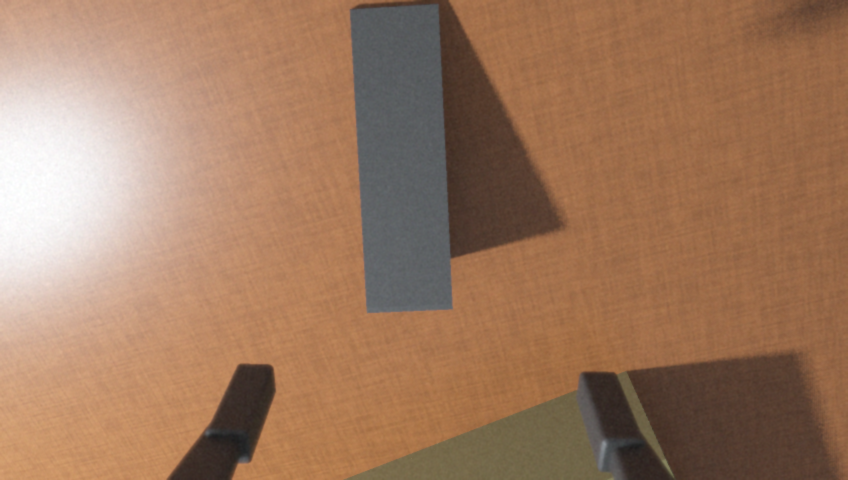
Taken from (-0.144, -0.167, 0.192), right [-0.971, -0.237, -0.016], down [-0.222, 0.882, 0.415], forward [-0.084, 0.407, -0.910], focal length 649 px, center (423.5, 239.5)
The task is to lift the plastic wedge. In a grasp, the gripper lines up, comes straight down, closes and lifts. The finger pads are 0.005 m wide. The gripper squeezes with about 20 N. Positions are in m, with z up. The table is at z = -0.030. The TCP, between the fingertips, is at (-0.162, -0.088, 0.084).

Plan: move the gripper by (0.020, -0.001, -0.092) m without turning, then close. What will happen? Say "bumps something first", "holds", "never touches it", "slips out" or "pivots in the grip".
holds

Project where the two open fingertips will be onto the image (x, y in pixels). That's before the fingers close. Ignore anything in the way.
(278, 193) and (464, 197)

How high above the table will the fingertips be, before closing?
0.022 m
